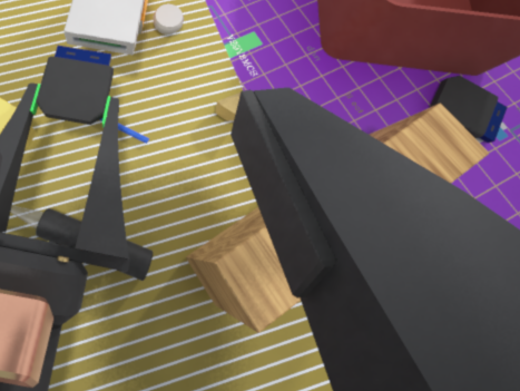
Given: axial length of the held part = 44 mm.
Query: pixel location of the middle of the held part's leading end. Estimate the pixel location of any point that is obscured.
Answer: (84, 51)
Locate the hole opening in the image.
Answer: (99, 43)
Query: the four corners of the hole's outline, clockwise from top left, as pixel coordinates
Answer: (72, 36), (126, 45), (126, 50), (73, 41)
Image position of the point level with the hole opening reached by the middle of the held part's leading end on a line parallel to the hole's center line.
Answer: (87, 39)
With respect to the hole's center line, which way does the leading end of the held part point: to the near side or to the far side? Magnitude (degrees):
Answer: 0 degrees
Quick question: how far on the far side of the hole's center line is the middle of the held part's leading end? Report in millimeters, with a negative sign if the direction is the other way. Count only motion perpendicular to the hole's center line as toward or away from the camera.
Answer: -1
